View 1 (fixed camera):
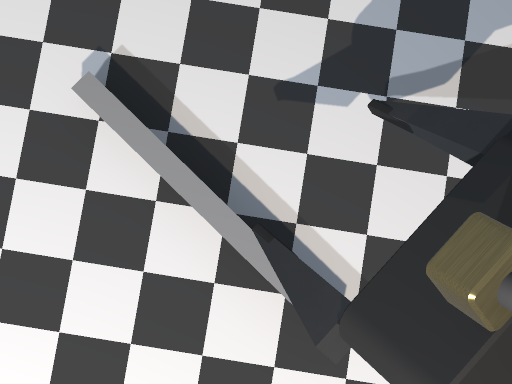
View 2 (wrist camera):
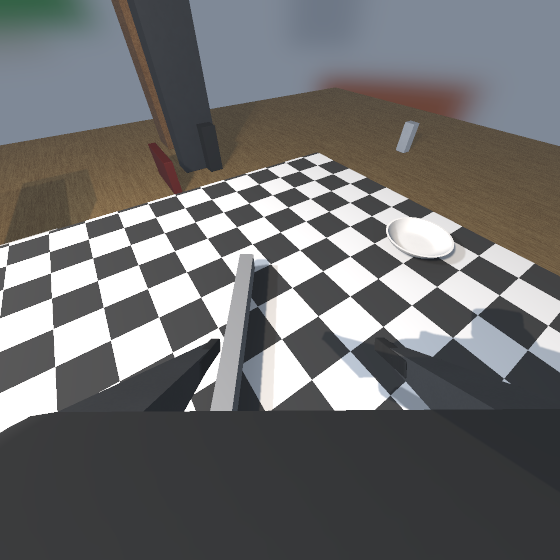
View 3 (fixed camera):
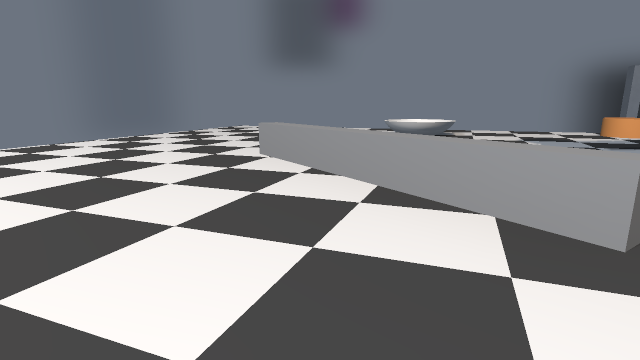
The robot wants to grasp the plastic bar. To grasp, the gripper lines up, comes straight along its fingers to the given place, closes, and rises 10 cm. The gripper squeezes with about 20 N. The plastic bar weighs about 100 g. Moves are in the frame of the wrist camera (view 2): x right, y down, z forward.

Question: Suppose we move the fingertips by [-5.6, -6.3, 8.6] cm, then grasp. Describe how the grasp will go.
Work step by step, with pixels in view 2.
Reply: Open fingertips: [185, 254] and [280, 253]
Their height above the table: 8.2 cm
Way in: clear.
Between the pads: nothing. They close 7.7 cm short of it.
Answer: The fingers miss it, and close on air.
